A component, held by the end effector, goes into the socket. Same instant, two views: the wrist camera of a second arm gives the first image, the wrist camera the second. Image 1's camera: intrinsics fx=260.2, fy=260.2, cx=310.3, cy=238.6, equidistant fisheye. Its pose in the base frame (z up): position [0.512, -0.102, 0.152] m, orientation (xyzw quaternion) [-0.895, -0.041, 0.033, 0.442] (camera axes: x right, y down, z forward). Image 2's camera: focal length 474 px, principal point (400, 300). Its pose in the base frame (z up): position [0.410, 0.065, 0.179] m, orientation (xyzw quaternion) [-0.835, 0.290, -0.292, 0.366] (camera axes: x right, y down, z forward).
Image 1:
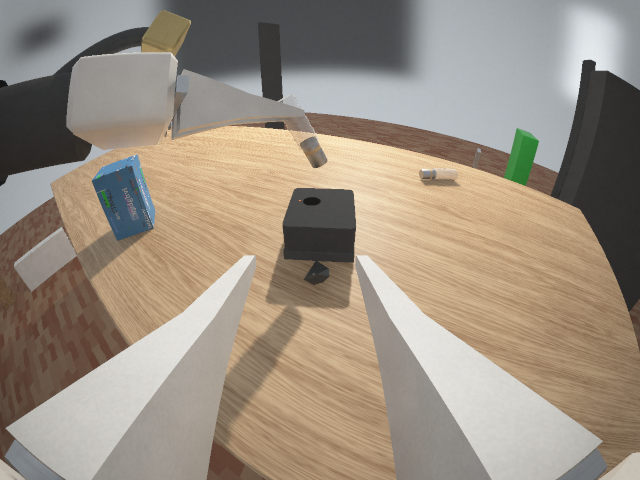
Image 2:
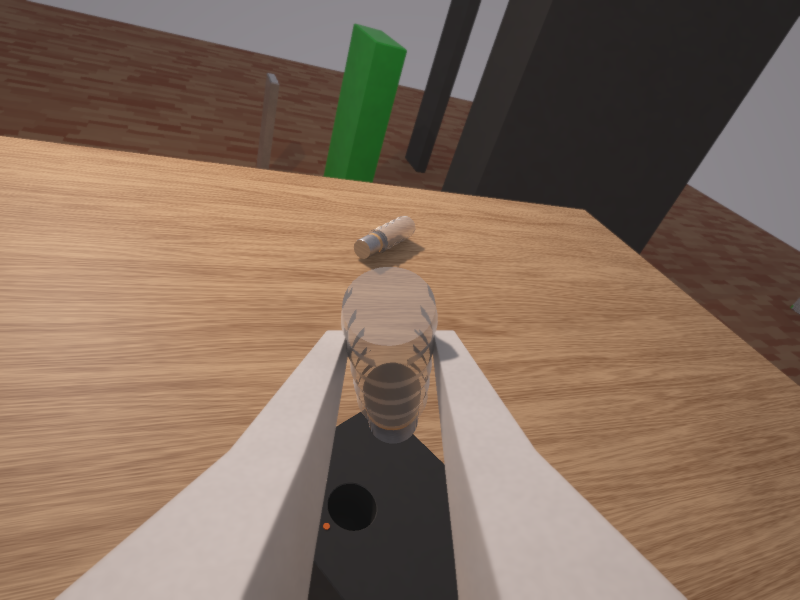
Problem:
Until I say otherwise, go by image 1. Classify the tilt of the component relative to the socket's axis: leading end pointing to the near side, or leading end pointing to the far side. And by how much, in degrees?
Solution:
Far side, 2°

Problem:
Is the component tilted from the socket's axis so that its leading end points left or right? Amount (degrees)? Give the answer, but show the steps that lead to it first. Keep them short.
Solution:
Leading end at (320, 163)
50 mm back along its center line: (291, 113)
If it were straight, that would be at (319, 106)
The difference has a component of 28.3 px left
At about 1.27 px/mm, that's 28.3 / 1.27 = 22.3 mm
Its top leans asin(22.3 / 50) = 26° that way, so its leading end points right
Final answer: Right, 26°

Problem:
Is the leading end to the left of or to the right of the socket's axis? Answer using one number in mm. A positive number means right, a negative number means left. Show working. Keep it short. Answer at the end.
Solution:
Leading end at (320, 163), socket at (311, 201)
Gap along the axis ≈ 36.1 mm
Pushed straight in, it lands at (320, 200)
Its miss has a component of 8.7 px right
Scale that way ≈ 1.09 px/mm
Offset = 8.7 / 1.09 = 8.0 mm
Final answer: +8.0

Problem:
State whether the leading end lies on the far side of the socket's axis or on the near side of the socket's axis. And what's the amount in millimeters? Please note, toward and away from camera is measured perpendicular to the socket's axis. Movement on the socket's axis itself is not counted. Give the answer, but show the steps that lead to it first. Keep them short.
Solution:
Image 1: leading end at (320, 163), socket at (311, 201)
Image 2: leading end at (393, 419), socket at (352, 505)
Let g be the gap along the axis, d the offset away from image 1's camera, and s the offset to the right in image 1
s ≈ 8.0 mm
In image 1 it looks 32.3 mm out along the axis: 0.87 g + 0.48 d - 0.01 s = 32.3
In image 2 it looks 1.4 mm across the axis (right is positive): -0.93 d + 0.37 s = 1.4
Solving: g = 36.3 mm, d = 1.7 mm
Final answer: Far side, 1.7 mm
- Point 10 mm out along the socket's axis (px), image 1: (311, 191)
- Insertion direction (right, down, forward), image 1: [0.02, 0.79, 0.61]
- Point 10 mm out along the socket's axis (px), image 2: (359, 488)
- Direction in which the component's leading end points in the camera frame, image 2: [0.00, 0.54, 0.84]
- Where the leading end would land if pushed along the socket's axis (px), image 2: (364, 487)
